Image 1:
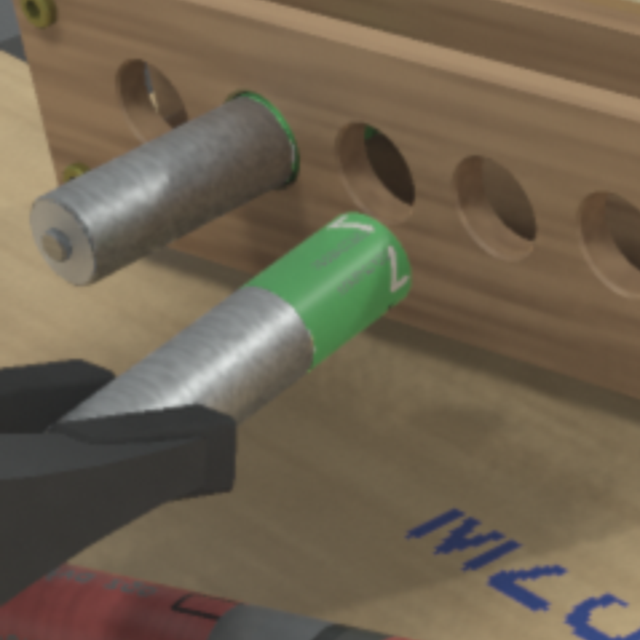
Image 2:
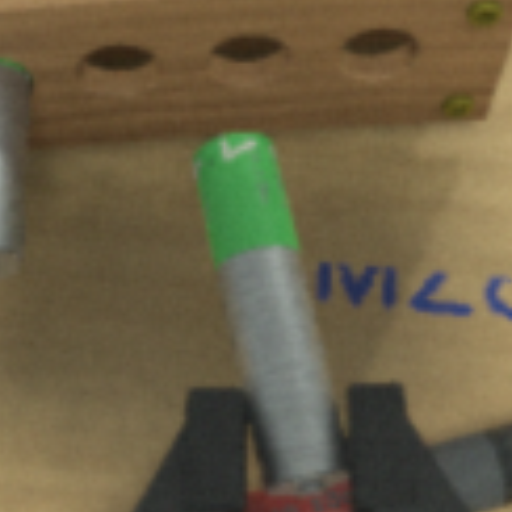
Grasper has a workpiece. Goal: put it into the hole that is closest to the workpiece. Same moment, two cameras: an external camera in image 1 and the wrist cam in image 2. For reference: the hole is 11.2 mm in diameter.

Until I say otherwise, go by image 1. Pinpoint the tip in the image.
(371, 257)
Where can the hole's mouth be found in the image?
(493, 208)
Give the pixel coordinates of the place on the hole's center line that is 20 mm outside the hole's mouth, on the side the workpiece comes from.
(355, 287)
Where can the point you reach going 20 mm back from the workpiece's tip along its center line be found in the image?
(246, 351)
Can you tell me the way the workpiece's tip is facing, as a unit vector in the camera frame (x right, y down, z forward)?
[0.45, -0.52, 0.73]
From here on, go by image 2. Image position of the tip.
(232, 152)
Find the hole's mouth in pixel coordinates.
(249, 61)
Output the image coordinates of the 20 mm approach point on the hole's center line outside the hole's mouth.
(260, 187)
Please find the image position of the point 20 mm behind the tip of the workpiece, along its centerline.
(265, 293)
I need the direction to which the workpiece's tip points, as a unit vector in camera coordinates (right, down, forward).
[-0.21, -0.93, 0.31]
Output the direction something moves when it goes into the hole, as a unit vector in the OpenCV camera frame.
[-0.08, -0.93, 0.35]
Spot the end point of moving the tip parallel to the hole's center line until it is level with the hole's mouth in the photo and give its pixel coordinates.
(226, 62)
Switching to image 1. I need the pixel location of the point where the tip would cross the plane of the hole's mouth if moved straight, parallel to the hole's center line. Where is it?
(472, 200)
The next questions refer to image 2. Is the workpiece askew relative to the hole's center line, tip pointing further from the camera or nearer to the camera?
nearer
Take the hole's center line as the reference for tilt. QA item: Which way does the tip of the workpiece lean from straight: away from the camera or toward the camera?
The tip leans 2° toward the camera.
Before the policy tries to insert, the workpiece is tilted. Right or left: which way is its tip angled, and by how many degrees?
Left, 8 degrees
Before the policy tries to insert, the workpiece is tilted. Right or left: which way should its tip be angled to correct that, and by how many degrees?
Right, 8 degrees
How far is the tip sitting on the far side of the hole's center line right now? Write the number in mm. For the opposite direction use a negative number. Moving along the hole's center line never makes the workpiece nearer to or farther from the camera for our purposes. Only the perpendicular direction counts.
-0.3
